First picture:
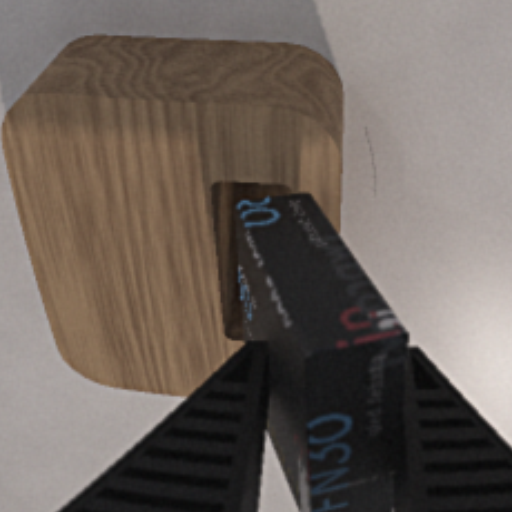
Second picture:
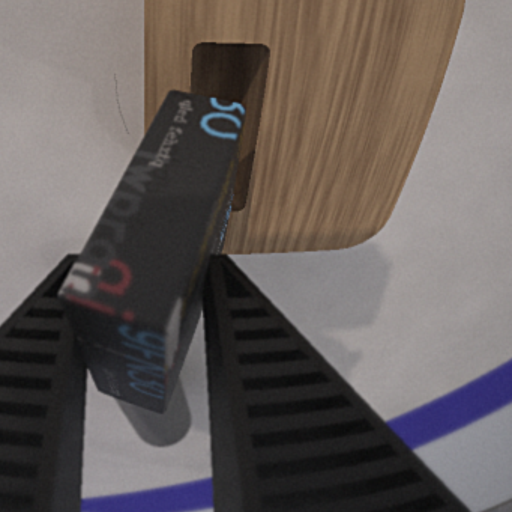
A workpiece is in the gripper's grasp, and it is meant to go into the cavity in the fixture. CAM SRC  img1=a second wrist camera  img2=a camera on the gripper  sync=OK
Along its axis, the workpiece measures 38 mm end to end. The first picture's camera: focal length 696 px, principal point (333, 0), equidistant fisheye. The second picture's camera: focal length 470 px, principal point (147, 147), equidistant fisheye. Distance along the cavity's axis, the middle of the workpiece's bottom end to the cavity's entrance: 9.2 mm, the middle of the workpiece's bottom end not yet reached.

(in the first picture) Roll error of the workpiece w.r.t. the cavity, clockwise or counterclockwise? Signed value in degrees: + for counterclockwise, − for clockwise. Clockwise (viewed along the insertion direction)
0
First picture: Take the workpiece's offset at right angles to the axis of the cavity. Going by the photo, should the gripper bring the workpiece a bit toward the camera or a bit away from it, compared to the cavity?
A bit away from the camera, 3.6 mm.
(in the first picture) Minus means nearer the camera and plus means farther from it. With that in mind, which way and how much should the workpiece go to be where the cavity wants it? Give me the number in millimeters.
+3.6 mm
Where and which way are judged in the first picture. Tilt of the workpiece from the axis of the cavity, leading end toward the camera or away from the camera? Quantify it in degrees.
Away, 11°
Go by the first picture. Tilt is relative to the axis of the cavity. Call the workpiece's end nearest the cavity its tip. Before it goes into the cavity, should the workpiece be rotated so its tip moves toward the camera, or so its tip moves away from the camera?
It should be rotated so its tip moves toward the camera.
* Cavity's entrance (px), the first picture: (255, 270)
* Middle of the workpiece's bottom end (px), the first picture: (277, 294)
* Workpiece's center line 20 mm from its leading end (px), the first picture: (313, 368)
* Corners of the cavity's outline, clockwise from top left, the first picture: (210, 180), (292, 184), (294, 344), (224, 339)
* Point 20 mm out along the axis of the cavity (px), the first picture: (240, 350)
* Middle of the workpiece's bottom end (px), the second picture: (200, 180)
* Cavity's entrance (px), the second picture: (222, 137)
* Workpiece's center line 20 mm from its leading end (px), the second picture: (164, 270)
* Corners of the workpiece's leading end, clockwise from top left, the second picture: (167, 87), (247, 104), (223, 248), (166, 232)
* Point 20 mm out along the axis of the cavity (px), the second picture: (238, 209)
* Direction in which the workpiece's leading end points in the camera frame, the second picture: [0.35, -0.66, 0.66]
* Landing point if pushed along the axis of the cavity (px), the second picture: (196, 150)
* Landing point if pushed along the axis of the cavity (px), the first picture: (282, 260)
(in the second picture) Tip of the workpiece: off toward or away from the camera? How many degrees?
Toward, 3°
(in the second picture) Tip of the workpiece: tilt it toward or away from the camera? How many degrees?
Away, 3°
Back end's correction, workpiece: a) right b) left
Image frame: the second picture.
a
